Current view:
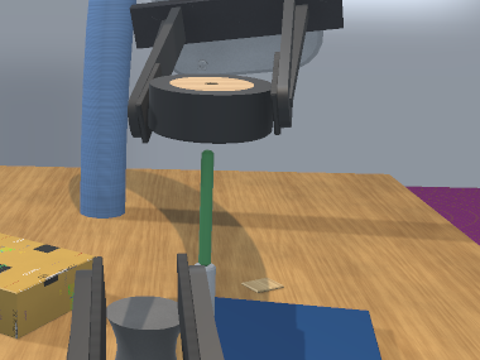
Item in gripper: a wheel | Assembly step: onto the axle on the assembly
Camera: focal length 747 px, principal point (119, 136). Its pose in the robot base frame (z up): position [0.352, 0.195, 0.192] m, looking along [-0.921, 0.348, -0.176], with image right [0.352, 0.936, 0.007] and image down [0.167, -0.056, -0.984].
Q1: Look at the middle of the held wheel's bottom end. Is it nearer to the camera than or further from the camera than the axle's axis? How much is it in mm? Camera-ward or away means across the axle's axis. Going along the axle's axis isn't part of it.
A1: Further, 3 mm
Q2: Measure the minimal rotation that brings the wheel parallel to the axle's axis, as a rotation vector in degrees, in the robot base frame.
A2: [-1, -4, 0]
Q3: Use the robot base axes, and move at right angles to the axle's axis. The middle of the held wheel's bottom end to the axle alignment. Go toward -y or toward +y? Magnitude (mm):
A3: -y, 2 mm
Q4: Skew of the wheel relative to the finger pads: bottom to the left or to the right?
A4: Left
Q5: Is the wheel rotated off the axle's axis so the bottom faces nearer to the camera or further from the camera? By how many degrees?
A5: Further, 3.7°
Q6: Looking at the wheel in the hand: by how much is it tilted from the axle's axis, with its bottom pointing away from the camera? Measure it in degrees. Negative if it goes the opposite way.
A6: 3.7
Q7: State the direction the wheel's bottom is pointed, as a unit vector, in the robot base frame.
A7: [-0.06, 0.02, -1.00]
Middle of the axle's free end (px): (207, 150)
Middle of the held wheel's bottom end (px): (209, 129)
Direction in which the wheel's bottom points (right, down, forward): [-0.01, 0.97, 0.24]
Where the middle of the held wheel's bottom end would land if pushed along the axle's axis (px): (209, 148)
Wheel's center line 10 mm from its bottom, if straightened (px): (210, 98)
